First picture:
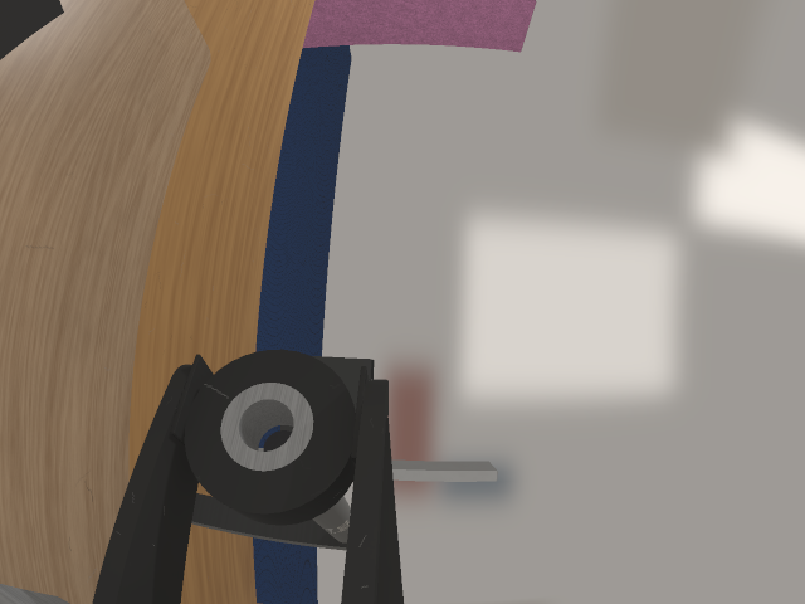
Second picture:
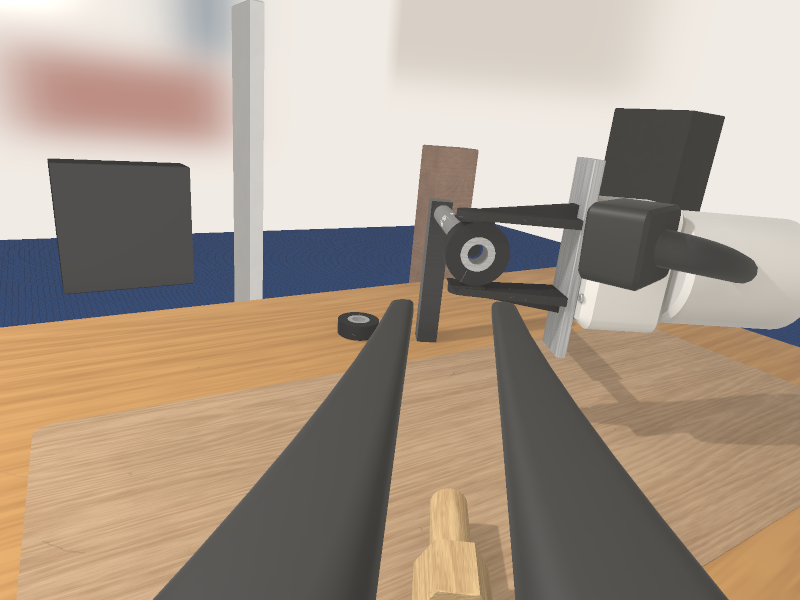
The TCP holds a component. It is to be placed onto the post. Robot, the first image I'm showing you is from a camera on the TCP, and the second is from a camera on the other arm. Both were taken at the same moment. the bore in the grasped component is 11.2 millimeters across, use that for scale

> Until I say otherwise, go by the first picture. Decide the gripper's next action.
It's lined up and straight, so push it straight on.
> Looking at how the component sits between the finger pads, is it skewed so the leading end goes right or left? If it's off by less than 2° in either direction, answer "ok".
ok
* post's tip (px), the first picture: (282, 448)
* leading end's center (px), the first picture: (282, 447)
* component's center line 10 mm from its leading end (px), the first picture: (269, 430)
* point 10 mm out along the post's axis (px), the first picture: (270, 431)
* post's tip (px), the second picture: (473, 249)
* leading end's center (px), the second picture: (473, 249)
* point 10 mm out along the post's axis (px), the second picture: (476, 253)
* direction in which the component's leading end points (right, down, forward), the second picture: [-0.07, -0.32, 0.95]
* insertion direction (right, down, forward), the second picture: [-0.07, -0.32, 0.94]
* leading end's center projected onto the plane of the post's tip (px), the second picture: (473, 248)
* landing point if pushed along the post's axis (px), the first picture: (283, 448)
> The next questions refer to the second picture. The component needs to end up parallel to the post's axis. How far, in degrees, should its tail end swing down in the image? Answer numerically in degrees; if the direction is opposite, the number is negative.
0
